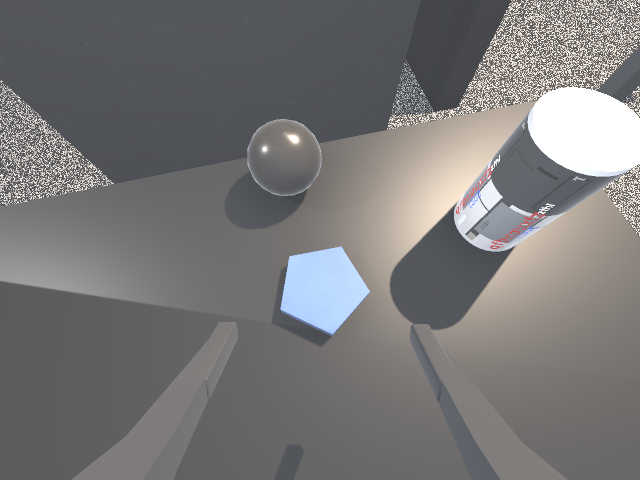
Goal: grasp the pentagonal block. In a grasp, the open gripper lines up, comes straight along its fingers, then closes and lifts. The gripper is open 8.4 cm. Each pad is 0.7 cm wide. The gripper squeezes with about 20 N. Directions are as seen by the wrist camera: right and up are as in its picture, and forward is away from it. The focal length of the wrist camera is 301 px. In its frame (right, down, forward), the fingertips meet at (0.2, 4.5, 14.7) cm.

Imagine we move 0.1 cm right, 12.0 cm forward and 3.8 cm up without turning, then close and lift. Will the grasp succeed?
No.

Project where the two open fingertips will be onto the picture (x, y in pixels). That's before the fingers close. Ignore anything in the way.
(276, 246) and (370, 247)

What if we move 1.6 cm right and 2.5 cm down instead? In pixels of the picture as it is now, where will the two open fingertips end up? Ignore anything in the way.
(271, 380) and (443, 383)

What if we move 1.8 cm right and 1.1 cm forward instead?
(277, 323) and (437, 325)

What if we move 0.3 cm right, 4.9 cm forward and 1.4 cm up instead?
(262, 285) and (391, 287)

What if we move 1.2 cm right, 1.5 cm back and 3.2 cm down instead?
(255, 413) and (447, 416)

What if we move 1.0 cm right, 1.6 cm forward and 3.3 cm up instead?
(263, 261) and (419, 262)

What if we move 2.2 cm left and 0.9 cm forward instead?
(198, 325) and (361, 327)

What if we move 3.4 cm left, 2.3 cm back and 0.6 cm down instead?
(139, 361) and (343, 364)

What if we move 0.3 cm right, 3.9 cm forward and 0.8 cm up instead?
(260, 298) and (396, 299)
